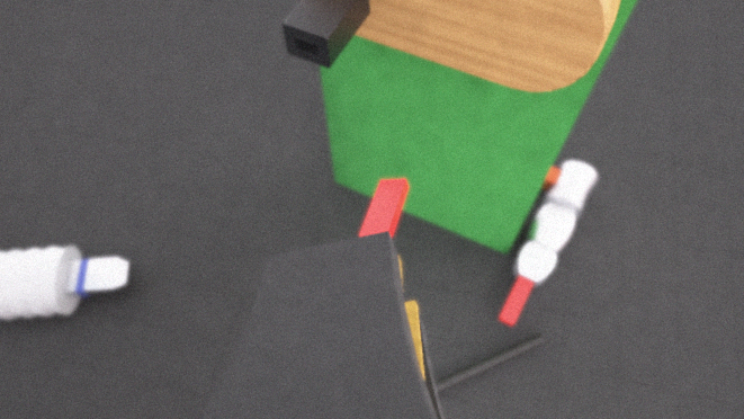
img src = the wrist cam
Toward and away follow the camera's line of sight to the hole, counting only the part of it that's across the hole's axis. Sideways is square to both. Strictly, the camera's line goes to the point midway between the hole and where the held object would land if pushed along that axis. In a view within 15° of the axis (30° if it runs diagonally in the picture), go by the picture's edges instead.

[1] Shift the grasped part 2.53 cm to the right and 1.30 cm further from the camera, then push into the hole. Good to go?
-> No. That move goes the wrong way. Tilt the grasped part's rear end 6° to the left and 13° further from the camera, pivoting on its tip. Turn it 22° clockwise, as seen from its rear end. Shift the grasped part 2.53 cm to the left and 1.30 cm further from the camera. Then guide it straight in.
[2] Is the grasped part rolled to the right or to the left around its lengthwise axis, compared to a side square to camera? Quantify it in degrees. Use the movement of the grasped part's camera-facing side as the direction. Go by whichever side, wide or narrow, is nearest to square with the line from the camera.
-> 31° left
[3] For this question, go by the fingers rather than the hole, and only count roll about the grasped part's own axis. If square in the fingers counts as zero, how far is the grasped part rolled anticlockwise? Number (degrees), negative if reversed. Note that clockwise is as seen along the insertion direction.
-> 3
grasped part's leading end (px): (395, 182)
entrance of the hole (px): (306, 46)
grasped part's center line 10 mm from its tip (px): (377, 230)
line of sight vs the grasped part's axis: 48°
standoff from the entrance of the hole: 2.06 cm
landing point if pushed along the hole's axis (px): (447, 93)
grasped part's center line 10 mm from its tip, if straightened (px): (365, 232)
